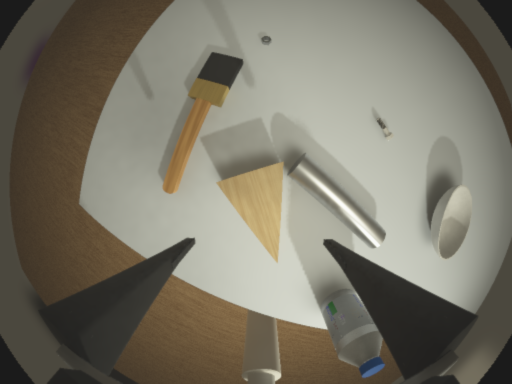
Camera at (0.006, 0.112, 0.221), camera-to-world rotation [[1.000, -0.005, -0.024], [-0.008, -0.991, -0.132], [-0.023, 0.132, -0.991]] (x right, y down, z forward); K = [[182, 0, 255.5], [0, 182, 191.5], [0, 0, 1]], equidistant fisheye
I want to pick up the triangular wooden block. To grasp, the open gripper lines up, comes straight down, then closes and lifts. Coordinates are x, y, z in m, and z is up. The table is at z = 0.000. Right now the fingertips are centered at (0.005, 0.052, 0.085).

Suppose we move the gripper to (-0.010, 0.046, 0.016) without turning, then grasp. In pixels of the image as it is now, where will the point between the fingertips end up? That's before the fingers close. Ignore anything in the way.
(247, 224)

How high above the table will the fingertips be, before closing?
0.016 m

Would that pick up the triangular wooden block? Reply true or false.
true
